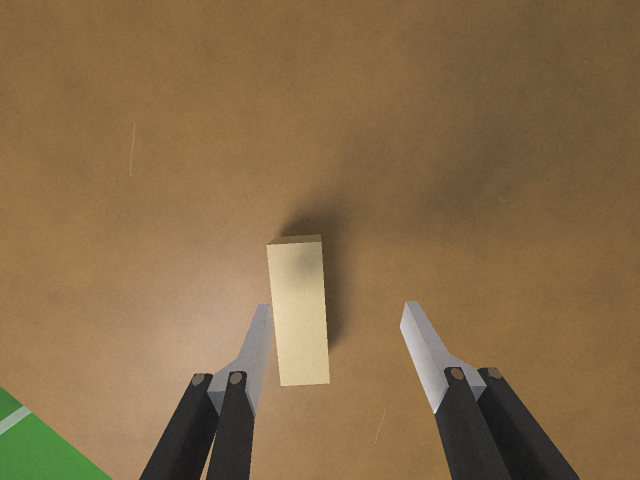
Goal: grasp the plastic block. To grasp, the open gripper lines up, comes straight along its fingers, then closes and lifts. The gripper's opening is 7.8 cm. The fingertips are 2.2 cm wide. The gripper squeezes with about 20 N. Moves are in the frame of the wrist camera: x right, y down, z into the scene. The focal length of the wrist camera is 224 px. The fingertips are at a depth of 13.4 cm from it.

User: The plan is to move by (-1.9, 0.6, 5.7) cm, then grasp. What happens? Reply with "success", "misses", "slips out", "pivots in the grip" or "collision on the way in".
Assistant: success
